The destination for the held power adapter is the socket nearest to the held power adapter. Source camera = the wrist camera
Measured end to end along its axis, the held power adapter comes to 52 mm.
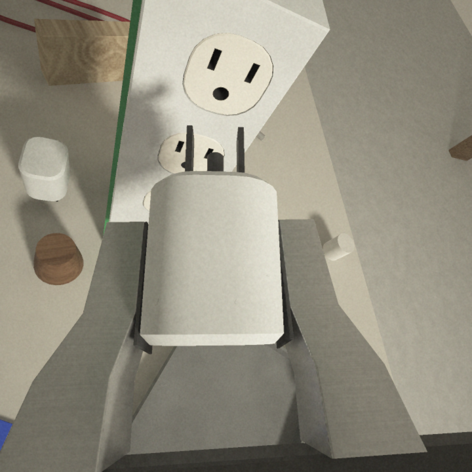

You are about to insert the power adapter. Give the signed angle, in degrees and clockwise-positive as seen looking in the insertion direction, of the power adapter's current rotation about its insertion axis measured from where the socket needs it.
-20°

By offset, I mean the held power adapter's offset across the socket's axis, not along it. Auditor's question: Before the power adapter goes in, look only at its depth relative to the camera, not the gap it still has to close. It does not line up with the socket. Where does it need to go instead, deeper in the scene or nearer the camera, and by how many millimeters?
Deeper in the scene, 3.9 mm

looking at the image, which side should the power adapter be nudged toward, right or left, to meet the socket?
right

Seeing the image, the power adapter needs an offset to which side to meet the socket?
The right

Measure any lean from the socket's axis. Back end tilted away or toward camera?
away

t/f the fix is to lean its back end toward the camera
true

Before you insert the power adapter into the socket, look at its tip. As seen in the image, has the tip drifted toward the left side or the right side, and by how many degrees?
The right side, 2 degrees

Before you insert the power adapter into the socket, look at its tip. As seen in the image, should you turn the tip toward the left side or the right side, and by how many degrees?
The left side, 2 degrees
